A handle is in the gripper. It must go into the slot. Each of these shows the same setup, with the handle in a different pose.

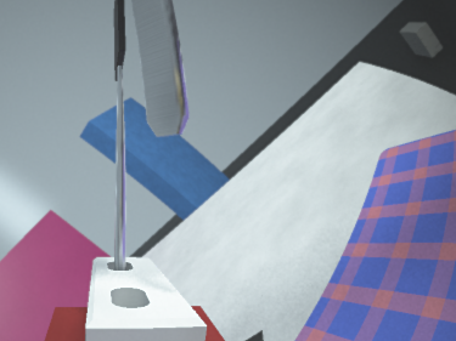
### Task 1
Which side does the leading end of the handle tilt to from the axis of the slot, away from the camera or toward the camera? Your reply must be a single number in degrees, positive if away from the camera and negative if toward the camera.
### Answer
6.1
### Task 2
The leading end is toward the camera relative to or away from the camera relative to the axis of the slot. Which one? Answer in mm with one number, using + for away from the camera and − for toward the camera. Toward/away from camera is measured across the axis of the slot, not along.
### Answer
-4

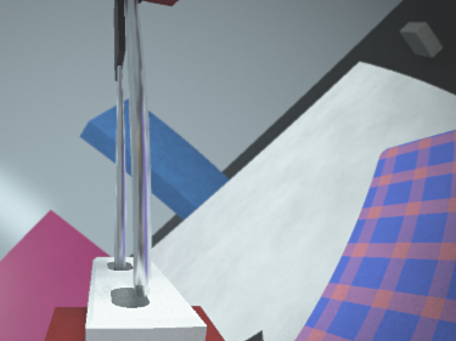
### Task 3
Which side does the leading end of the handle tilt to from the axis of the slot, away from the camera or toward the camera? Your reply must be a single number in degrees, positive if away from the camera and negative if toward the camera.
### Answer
2.0
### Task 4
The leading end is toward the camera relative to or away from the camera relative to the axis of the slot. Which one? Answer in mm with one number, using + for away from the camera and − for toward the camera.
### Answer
3

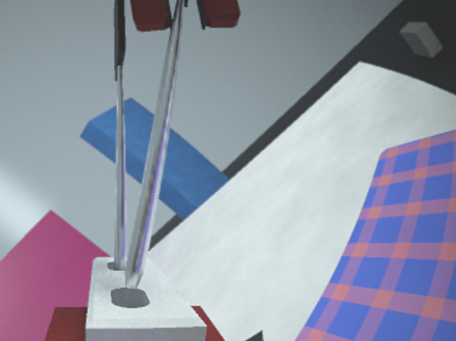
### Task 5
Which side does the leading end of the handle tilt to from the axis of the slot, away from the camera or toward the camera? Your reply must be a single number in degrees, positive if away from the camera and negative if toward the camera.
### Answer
-12.2
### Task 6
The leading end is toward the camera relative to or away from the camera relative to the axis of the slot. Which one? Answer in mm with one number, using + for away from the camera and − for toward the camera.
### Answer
-2

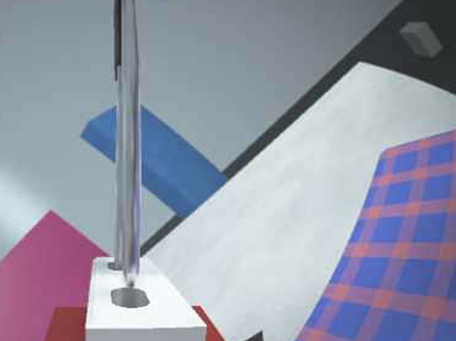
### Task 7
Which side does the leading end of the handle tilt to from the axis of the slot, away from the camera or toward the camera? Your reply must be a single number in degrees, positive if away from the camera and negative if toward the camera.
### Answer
0.0
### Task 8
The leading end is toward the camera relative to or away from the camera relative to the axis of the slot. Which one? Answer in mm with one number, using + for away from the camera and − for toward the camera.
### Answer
0

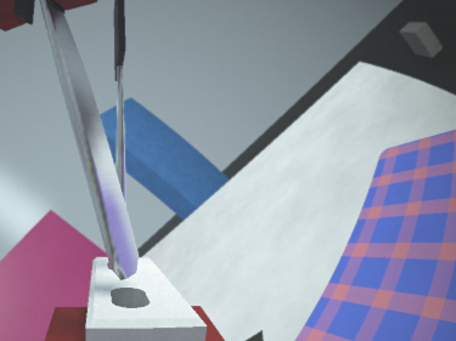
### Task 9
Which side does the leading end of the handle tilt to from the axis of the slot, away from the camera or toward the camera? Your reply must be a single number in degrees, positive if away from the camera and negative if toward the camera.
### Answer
-0.5
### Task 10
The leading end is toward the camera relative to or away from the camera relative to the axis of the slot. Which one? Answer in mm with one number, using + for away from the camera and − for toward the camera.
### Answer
5

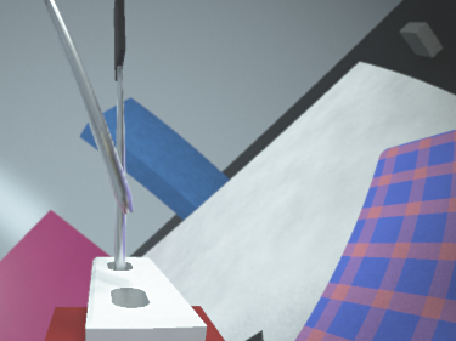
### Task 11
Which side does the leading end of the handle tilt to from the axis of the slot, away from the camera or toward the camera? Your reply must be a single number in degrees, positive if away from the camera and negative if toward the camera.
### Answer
-4.0
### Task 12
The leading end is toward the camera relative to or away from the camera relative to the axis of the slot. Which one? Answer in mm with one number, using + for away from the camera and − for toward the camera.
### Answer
5

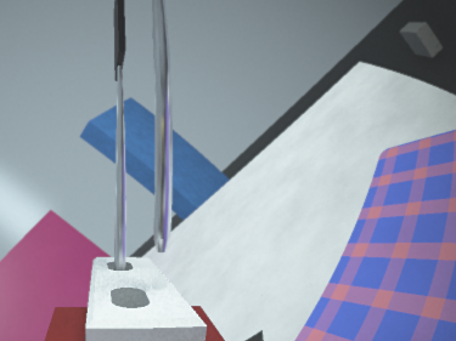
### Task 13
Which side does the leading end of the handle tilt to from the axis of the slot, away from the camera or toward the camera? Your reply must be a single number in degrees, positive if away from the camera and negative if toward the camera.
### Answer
2.5
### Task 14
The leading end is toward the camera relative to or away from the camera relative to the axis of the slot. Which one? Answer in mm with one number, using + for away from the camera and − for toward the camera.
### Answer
9

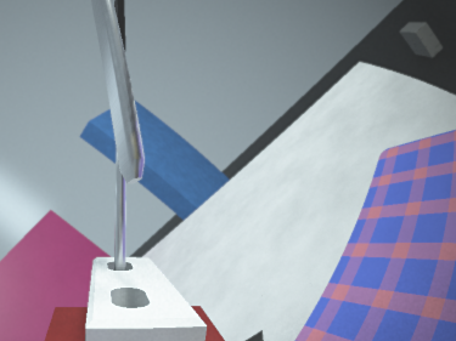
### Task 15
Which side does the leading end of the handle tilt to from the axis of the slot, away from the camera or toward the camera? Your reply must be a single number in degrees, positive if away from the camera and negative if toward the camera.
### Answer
-6.1
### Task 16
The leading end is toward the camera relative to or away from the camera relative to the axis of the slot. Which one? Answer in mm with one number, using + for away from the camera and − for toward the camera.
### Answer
-2
